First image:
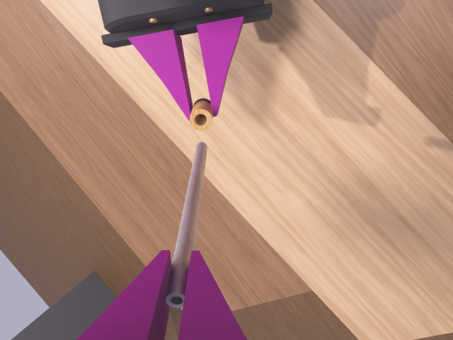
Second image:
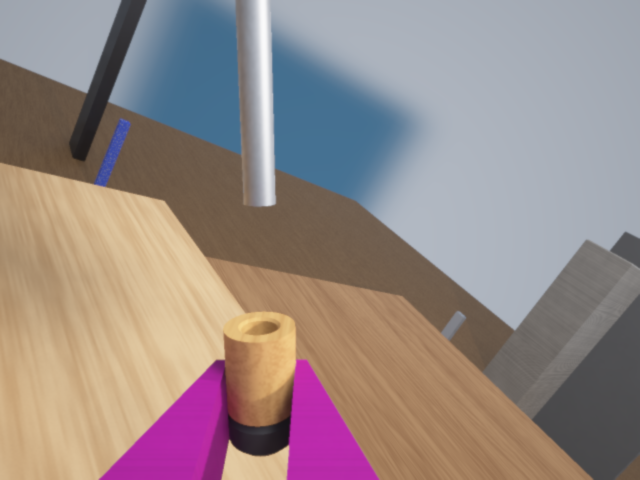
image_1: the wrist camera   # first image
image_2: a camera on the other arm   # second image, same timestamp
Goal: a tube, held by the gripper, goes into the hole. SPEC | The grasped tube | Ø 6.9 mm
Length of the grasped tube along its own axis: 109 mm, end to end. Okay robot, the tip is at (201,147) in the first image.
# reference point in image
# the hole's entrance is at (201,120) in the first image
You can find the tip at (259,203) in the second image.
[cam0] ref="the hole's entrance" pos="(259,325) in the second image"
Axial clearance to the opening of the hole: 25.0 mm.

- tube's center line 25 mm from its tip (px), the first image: (198,166)
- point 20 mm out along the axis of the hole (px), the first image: (198,131)
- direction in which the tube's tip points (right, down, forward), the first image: [0.00, -0.47, 0.88]
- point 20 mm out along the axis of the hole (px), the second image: (256,234)
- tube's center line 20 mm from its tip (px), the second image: (256,108)
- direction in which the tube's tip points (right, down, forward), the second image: [0.00, 0.97, 0.24]
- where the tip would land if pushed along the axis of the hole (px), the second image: (263,309)
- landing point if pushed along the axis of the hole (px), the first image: (204,132)
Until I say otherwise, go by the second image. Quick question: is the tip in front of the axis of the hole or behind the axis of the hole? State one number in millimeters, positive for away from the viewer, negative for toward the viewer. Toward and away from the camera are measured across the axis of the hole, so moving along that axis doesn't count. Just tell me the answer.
+8.6
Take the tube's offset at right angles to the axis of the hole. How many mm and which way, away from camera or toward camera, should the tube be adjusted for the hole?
8.6 mm toward the camera.
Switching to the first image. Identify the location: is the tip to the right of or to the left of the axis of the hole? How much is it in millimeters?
3.5 mm right
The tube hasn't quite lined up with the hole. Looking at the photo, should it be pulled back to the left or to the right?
It should be pulled back to the left.
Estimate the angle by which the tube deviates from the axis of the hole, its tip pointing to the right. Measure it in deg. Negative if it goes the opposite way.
0.0
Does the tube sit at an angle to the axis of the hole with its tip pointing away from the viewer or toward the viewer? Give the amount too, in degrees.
0.0°
